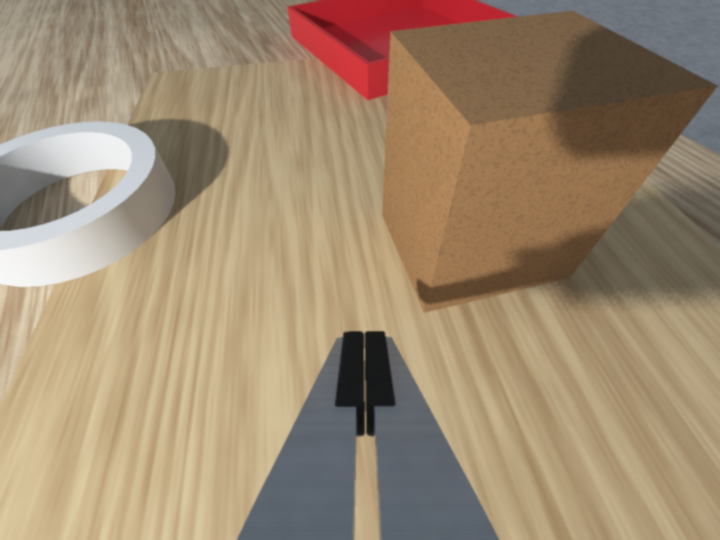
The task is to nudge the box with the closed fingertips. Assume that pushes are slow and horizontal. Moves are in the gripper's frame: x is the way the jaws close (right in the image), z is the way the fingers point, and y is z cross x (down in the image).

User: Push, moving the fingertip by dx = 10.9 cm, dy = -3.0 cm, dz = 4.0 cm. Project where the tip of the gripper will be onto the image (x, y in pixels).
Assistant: (645, 220)

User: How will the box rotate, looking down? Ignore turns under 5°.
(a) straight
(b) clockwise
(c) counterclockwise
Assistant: a

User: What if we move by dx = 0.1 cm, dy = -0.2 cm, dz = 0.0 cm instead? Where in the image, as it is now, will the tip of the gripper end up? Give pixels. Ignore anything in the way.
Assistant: (367, 338)

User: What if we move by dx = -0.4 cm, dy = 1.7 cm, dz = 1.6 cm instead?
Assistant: (353, 364)

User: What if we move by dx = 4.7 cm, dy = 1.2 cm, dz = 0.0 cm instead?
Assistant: (516, 376)
